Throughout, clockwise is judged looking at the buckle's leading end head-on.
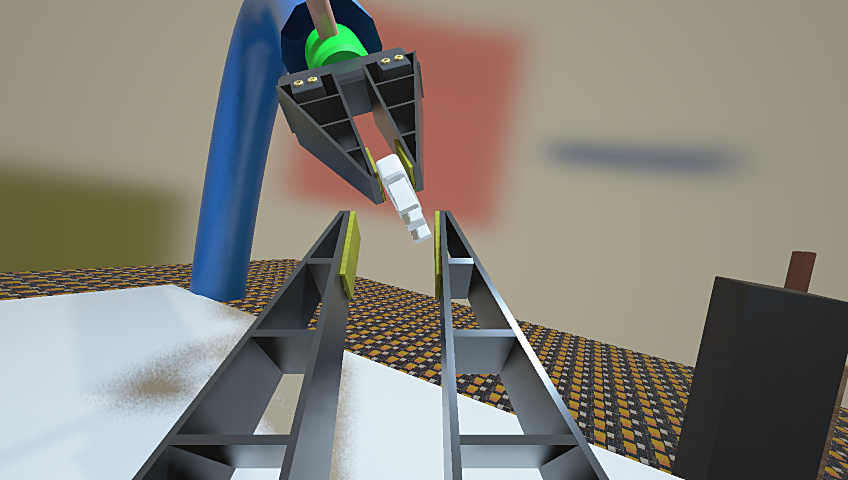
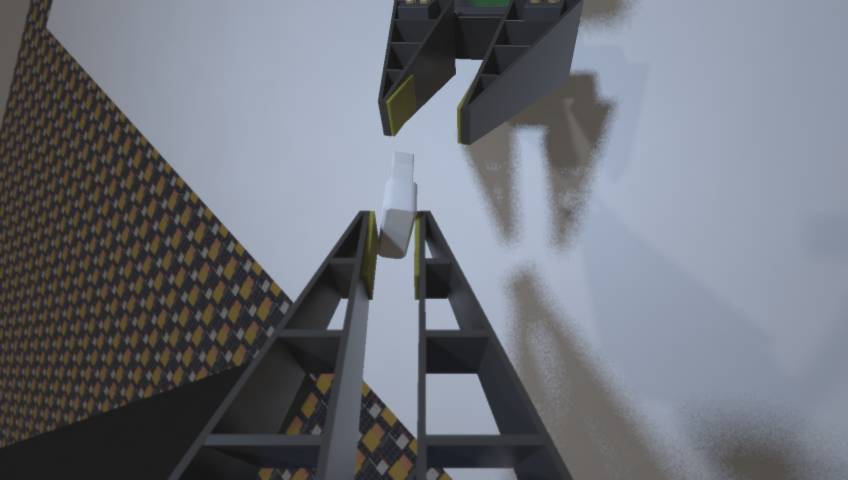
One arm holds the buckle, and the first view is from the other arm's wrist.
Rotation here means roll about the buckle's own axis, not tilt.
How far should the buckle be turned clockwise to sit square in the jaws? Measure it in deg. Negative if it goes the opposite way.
11
